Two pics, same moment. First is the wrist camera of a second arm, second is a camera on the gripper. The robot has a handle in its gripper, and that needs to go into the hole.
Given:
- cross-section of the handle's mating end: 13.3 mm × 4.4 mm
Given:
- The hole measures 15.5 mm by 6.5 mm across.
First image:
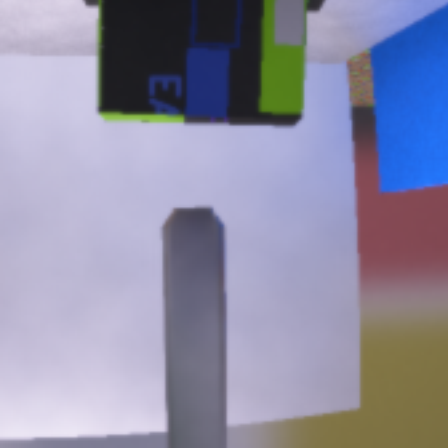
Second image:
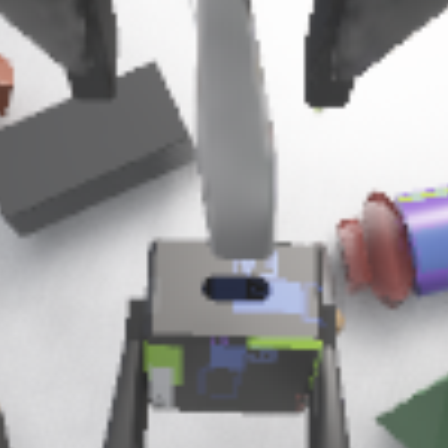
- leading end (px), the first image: (192, 207)
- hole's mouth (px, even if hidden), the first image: (198, 115)
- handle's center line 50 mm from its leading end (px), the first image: (196, 431)
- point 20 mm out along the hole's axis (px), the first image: (195, 208)
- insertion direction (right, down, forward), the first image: [0.02, -0.99, -0.14]
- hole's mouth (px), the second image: (236, 288)
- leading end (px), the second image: (243, 253)
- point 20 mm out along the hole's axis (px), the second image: (240, 246)
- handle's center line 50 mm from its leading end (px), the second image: (237, 172)
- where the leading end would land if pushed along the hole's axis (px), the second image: (239, 294)
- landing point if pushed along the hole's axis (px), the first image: (195, 116)

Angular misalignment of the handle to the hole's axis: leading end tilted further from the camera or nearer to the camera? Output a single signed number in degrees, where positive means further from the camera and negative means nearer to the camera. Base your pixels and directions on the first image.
12.6

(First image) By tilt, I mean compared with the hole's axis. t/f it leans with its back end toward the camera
true

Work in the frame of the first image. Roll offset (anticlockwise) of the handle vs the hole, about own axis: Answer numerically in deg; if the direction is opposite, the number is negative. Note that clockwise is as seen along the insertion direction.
0.0

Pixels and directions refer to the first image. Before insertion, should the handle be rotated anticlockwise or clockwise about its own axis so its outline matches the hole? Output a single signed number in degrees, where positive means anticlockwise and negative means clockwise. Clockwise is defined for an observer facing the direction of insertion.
0.0

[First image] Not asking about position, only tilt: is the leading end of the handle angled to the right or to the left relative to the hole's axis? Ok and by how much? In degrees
left, 3.3 degrees

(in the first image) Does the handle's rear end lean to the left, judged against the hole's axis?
no
